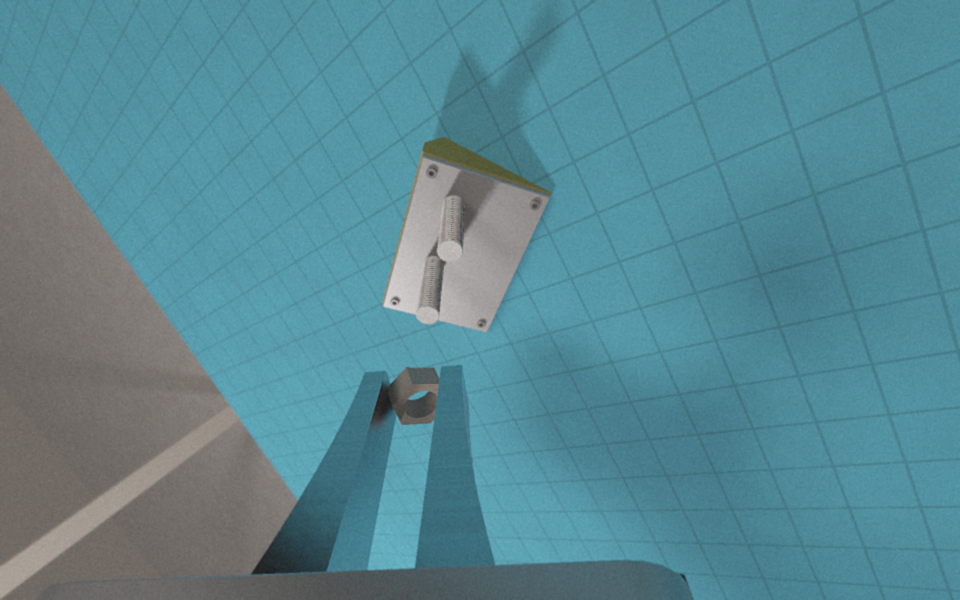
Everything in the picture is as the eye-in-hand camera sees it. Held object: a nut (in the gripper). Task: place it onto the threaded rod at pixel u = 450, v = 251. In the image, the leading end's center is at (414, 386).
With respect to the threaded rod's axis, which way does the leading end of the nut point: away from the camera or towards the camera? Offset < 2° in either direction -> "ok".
Away

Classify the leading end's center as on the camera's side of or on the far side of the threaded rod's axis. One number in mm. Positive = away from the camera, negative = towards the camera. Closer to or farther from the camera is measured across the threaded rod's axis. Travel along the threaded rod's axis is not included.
22.5

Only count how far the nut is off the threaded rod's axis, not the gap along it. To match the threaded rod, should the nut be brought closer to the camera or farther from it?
Closer

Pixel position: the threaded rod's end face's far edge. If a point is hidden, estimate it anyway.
(448, 262)

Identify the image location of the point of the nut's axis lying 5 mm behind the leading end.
(418, 397)

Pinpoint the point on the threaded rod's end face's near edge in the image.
(451, 240)

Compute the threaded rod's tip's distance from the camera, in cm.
17.1 cm

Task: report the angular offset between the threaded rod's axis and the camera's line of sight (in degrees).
32°

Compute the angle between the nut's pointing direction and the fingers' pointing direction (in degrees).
21°

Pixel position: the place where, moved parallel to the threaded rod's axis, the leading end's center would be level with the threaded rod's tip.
(426, 297)
